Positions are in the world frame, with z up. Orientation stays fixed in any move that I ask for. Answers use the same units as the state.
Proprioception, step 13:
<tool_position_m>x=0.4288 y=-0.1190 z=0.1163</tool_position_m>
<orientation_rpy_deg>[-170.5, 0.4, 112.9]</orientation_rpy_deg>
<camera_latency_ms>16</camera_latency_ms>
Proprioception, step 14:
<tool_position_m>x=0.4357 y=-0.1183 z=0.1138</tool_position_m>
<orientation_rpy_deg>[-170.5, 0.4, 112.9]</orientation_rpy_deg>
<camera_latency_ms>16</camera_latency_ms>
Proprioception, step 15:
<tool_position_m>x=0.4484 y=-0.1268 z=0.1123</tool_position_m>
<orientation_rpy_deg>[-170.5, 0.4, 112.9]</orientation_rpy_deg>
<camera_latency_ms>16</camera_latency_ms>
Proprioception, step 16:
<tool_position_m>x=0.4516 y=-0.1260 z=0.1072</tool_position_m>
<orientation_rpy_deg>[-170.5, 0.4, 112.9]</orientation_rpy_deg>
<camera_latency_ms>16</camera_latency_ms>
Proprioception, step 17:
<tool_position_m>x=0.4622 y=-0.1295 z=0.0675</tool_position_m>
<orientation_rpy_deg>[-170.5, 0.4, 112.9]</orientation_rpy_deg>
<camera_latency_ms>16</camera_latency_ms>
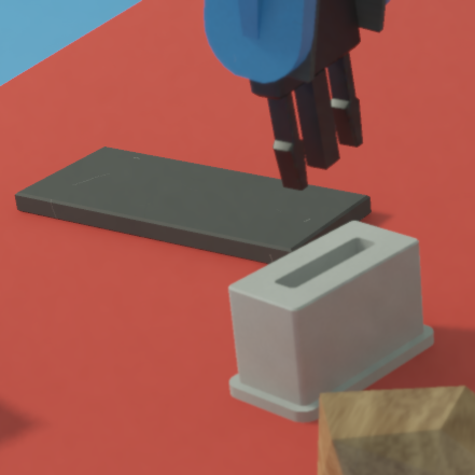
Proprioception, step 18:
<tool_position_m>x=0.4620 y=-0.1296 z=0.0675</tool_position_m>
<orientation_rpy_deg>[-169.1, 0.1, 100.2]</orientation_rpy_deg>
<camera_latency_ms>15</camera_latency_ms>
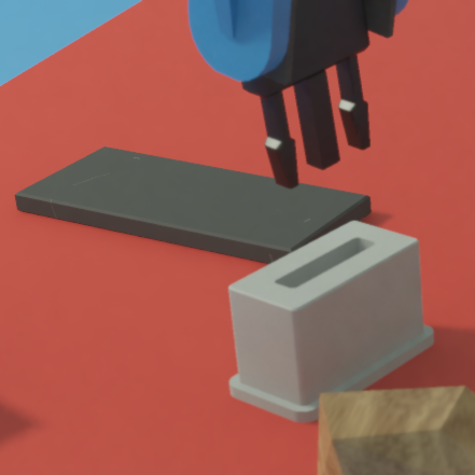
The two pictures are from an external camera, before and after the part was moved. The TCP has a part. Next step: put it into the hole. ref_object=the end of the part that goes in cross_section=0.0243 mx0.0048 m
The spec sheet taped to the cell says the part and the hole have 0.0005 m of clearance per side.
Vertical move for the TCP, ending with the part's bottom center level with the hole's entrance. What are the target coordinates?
x=0.4620 y=-0.1296 z=0.0497

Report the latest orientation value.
[-169.1, 0.1, 100.2]

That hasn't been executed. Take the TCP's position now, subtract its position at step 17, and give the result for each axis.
x=-0.0002 y=-0.0001 z=0.0000
